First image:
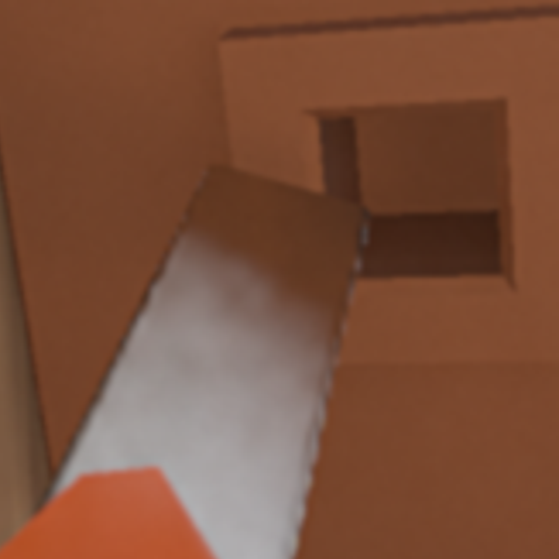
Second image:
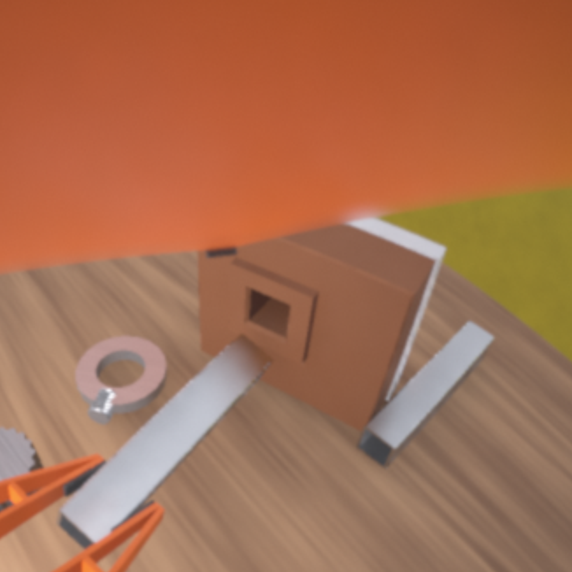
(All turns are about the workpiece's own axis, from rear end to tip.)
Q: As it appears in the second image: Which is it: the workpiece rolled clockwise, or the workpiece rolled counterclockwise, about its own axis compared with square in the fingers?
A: clockwise
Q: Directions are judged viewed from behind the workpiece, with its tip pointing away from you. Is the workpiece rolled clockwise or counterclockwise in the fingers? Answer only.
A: clockwise
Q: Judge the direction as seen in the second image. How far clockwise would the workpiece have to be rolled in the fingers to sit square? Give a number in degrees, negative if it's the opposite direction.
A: -21
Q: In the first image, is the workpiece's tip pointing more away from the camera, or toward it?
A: away
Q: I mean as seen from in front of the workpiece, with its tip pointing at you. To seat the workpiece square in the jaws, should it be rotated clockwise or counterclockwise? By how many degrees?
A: clockwise, 21°
